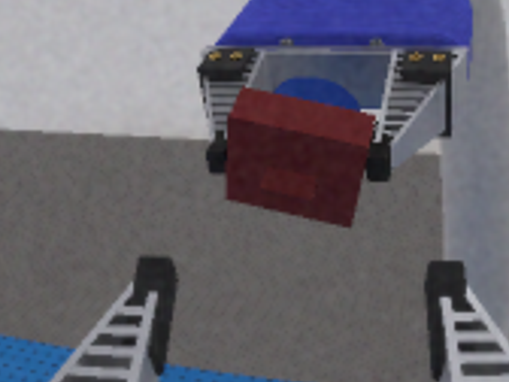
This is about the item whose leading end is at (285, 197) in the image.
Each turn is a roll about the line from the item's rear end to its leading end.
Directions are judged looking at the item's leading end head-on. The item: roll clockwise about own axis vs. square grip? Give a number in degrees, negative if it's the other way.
13.6
